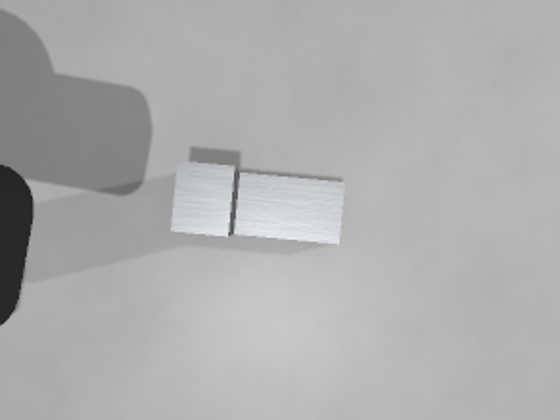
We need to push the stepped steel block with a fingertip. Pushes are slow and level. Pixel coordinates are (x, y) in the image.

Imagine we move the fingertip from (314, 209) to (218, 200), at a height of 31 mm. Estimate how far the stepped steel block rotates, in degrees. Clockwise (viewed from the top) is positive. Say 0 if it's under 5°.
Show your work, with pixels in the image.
In the image, it goes mostly left.
The center of mass is at (238, 203).
The push's line passes through the center of mass.
Pushing left, through the center of mass, slides it with almost no turn.
Answer: 0
